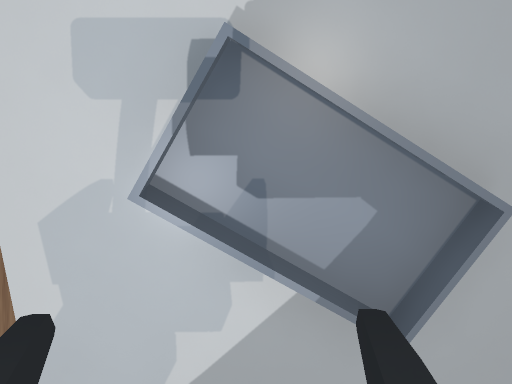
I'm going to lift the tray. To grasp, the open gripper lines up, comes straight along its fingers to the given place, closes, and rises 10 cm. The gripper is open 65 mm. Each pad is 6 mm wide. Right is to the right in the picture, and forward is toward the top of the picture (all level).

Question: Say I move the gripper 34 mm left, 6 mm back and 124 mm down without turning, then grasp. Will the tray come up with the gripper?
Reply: Yes.

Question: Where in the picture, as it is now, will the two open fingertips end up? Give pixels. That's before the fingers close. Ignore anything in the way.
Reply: [96, 190] and [228, 189]
